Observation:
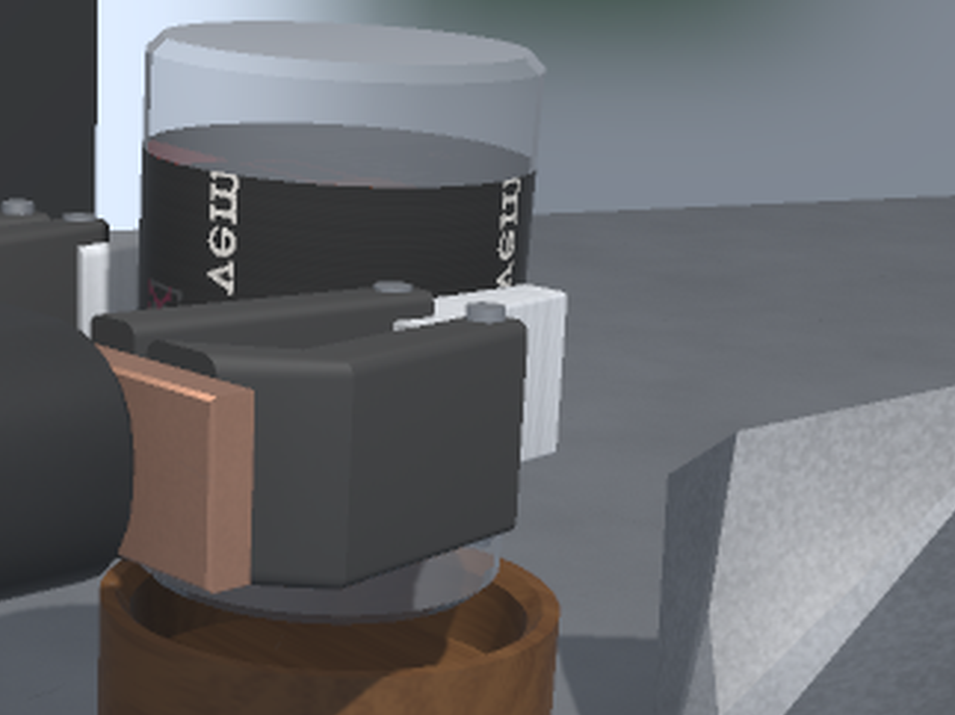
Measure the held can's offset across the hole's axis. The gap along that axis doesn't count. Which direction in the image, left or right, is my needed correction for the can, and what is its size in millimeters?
Right, 2.4 mm
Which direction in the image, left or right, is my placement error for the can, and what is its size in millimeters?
Left, 2.4 mm
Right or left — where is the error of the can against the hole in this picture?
Left
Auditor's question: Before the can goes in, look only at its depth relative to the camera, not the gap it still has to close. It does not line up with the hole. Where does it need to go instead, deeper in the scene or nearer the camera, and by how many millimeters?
Nearer the camera, 4.5 mm
